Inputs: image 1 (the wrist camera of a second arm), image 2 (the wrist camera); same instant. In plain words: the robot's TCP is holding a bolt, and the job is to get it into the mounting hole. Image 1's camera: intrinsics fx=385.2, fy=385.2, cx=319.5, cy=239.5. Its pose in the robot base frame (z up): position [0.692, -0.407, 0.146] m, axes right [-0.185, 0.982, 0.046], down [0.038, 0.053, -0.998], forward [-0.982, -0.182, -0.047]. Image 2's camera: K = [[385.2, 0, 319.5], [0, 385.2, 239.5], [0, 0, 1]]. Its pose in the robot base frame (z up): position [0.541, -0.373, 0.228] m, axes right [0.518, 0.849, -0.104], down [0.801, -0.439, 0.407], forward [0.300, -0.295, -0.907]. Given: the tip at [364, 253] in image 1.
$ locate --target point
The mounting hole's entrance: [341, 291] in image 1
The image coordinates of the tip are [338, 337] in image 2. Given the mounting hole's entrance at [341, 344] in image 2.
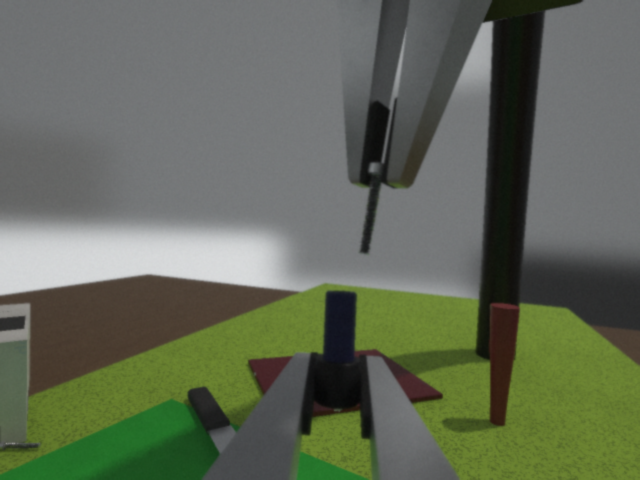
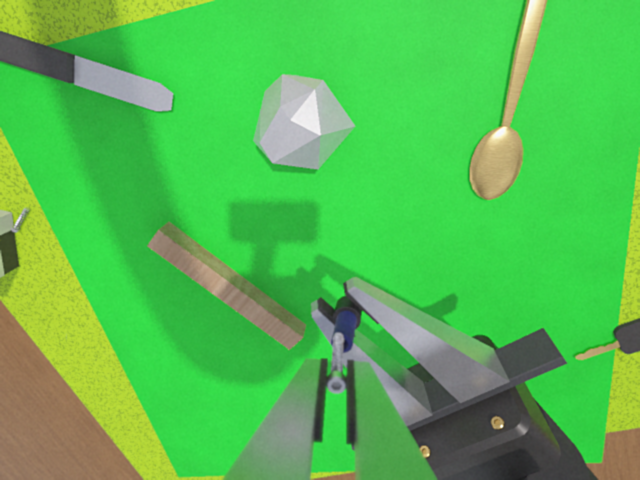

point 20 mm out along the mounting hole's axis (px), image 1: [344, 202]
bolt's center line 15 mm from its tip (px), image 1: [374, 193]
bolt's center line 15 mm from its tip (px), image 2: [337, 367]
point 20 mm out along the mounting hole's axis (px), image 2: [333, 388]
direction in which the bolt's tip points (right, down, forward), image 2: [0.06, -0.27, 0.96]
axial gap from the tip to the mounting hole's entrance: 9 mm
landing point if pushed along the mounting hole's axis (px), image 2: [341, 321]
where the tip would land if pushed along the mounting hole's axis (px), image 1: [362, 290]
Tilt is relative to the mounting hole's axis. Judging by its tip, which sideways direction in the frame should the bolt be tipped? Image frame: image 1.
Right
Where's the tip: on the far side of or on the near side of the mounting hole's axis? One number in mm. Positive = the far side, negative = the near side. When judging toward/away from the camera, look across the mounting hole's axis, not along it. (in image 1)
7
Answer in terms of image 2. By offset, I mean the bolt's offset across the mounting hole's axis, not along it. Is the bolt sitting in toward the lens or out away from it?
in
